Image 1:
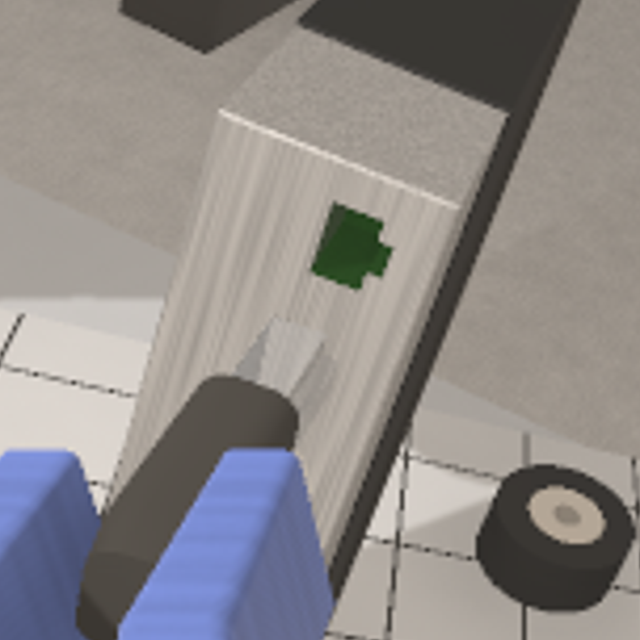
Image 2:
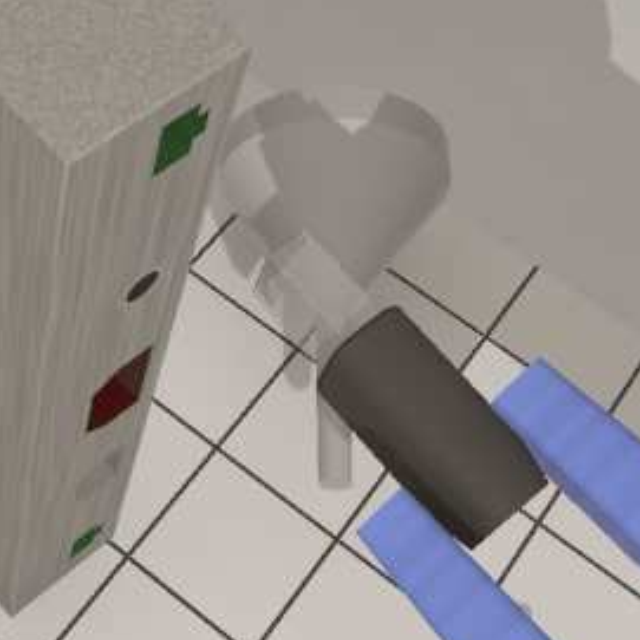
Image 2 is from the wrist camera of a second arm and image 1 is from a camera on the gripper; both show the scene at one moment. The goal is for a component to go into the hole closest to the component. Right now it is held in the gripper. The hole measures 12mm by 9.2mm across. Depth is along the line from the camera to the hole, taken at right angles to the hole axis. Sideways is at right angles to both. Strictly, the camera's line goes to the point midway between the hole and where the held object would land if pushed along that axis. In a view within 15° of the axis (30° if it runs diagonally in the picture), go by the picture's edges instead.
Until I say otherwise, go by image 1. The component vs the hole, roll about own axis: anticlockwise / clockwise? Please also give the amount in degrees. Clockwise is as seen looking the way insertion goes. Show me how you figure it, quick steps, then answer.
Across its leading end, its midline runs from (256, 347) to (327, 371)
Matched to the hole, that would run from (256, 346) to (326, 373)
So it's rolled about 3° anticlockwise
Final answer: 3° anticlockwise
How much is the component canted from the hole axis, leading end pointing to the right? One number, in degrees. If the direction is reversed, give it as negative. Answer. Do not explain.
1
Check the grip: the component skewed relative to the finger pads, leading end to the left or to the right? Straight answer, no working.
right
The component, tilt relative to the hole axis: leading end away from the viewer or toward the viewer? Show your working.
If it were straight, the component would be seen about 39° from end-on
It's seen about 41° from end-on
Its tail end leans 41 - 39 = 2° away from the viewer, so its leading end points toward the viewer
Final answer: toward
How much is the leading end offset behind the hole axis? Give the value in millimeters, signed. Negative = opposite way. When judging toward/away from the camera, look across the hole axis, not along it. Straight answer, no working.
4.8
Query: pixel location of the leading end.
(291, 359)
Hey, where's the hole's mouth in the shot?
(346, 247)
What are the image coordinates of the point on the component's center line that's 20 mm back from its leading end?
(225, 461)
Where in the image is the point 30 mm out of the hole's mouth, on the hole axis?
(268, 370)
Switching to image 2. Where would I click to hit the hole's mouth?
(176, 140)
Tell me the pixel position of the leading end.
(277, 261)
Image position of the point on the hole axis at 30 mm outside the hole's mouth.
(333, 297)
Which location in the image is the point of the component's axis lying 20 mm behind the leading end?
(380, 375)
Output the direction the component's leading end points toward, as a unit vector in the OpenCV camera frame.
[-0.62, -0.71, 0.34]
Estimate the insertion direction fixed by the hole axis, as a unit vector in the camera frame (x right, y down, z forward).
[-0.64, -0.67, 0.37]
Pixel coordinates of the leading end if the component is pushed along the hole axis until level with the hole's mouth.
(175, 158)
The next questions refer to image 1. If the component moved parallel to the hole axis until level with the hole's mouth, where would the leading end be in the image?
(341, 278)
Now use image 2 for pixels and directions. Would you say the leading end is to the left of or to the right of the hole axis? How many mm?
1.8 mm left
